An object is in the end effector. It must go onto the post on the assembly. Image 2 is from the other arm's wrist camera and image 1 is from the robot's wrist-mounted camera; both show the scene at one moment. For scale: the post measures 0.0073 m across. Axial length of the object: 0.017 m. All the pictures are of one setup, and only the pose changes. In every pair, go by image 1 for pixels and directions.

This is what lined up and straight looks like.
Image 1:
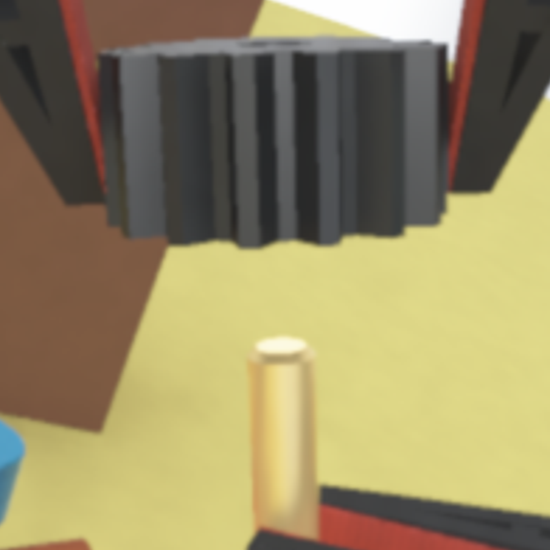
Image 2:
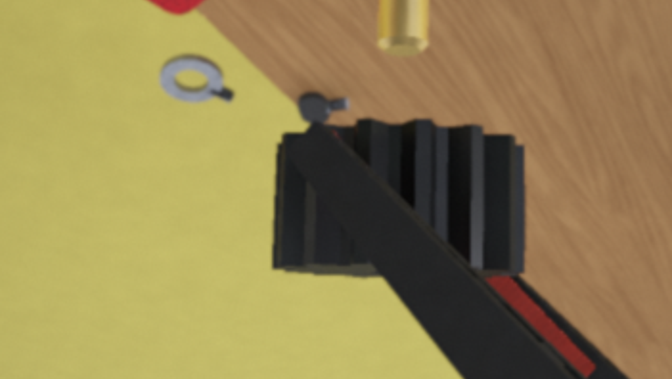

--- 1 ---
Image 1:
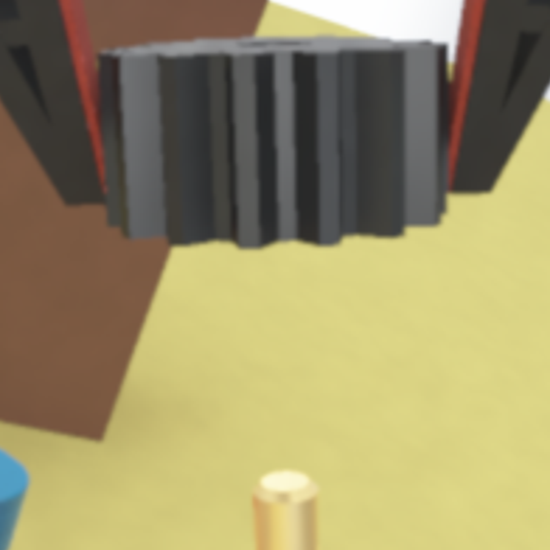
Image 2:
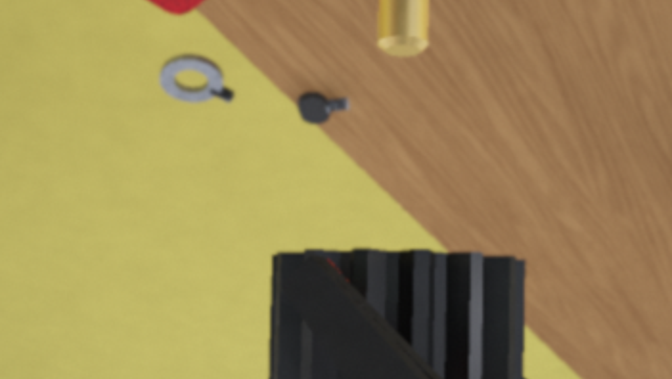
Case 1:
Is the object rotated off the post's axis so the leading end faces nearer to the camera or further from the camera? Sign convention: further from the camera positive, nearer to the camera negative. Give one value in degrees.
0
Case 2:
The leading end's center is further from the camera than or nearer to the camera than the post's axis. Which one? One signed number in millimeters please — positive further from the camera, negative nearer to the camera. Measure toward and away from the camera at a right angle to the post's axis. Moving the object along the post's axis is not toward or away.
0.0
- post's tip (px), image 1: [285, 481]
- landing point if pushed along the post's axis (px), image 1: [285, 481]

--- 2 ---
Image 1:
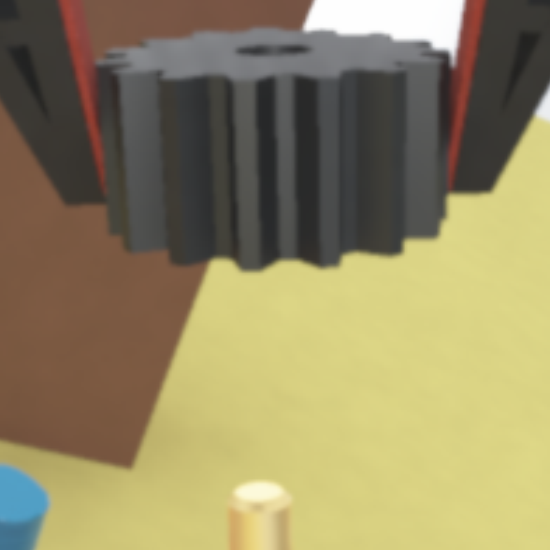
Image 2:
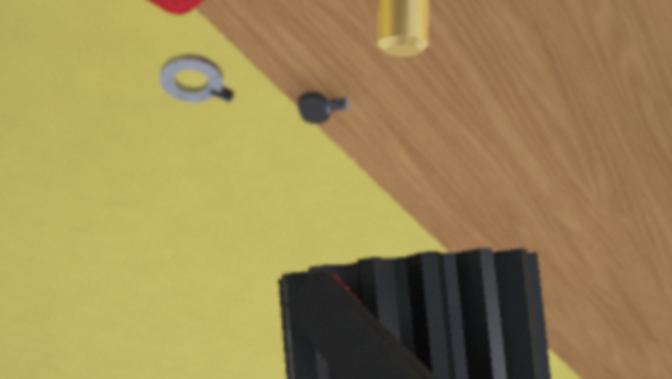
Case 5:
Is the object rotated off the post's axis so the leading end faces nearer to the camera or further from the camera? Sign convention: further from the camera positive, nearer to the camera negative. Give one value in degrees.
+7
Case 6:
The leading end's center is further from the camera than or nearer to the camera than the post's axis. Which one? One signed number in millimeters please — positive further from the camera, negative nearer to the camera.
-2.3
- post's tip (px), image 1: [259, 491]
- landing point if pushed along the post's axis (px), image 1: [284, 498]

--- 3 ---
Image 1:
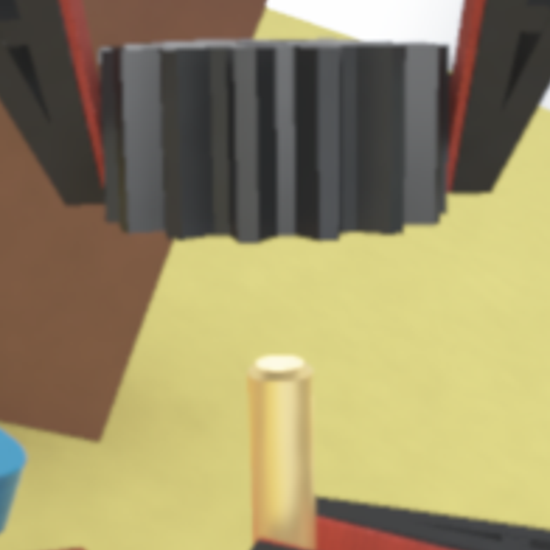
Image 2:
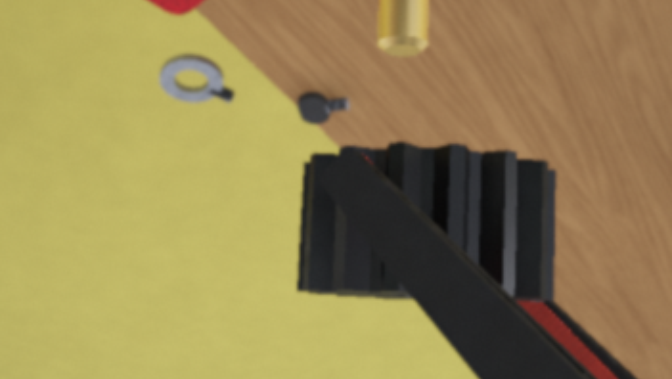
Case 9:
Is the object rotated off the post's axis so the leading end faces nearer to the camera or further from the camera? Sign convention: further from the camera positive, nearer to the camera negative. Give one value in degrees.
-1
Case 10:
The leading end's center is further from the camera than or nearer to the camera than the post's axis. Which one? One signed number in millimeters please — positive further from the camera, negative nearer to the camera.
-4.2
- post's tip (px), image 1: [279, 362]
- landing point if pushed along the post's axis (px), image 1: [280, 374]

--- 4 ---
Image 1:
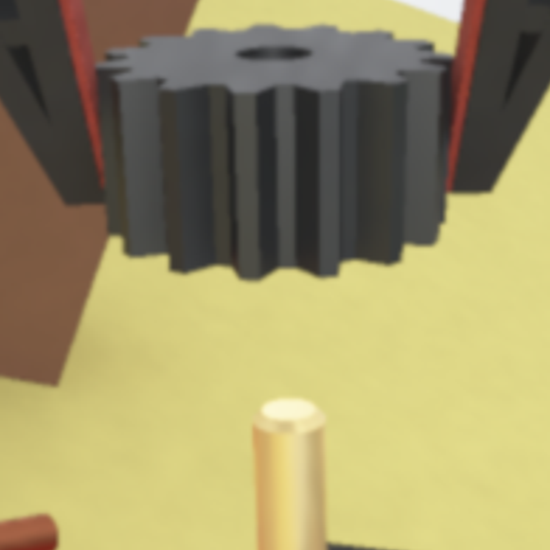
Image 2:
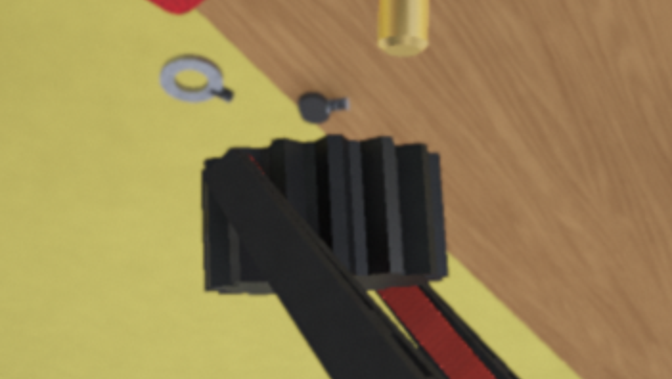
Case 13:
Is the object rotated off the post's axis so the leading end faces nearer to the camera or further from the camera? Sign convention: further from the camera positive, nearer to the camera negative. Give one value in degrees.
+5
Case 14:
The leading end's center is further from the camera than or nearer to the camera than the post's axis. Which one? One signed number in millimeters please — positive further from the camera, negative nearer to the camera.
+12.1
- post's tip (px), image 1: [288, 409]
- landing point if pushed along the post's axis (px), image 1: [280, 365]
